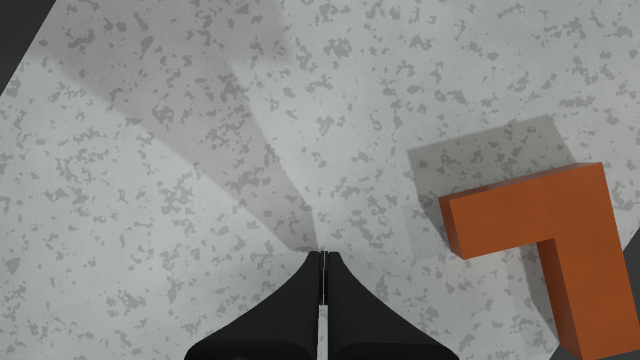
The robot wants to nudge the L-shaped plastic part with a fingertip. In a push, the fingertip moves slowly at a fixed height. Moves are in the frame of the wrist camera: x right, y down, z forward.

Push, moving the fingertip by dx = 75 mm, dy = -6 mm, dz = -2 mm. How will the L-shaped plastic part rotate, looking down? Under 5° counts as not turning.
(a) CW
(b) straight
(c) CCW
b

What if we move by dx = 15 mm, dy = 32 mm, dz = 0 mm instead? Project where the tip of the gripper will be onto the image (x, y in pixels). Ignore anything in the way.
[361, 345]

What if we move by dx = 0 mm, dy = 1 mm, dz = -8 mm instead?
[324, 274]
